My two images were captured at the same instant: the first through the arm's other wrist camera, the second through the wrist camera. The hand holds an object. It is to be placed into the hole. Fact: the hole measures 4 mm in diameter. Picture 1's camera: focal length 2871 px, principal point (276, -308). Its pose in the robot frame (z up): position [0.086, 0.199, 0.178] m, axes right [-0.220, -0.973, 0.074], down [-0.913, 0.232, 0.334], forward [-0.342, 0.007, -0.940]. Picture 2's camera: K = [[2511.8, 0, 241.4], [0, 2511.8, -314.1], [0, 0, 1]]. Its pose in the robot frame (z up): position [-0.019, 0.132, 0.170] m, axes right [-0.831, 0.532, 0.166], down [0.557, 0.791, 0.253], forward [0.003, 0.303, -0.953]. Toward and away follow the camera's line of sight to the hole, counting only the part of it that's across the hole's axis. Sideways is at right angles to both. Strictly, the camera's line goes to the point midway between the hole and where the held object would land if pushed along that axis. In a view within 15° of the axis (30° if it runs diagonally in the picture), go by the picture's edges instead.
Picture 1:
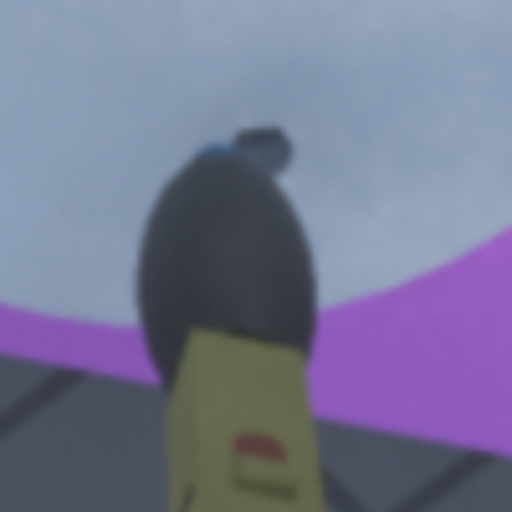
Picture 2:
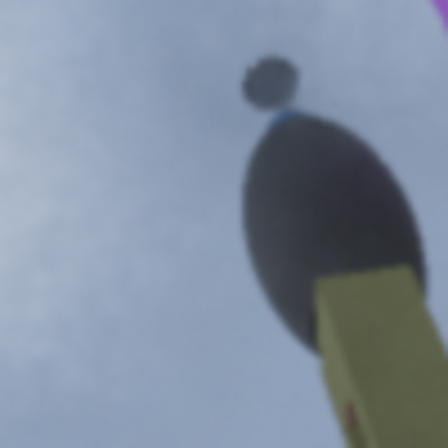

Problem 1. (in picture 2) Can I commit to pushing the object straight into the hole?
Not yet. Move the object 3.0 mm closer to the camera. Then guide it straight in.
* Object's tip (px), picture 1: (216, 167)
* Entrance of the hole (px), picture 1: (261, 152)
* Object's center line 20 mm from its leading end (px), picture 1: (230, 331)
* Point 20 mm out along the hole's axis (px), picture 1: (284, 318)
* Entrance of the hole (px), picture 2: (271, 84)
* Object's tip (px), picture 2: (290, 132)
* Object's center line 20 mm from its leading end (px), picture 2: (347, 275)
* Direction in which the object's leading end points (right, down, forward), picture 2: [-0.16, -0.27, 0.95]
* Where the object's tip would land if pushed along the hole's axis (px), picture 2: (285, 121)
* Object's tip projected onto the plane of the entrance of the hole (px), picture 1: (215, 153)
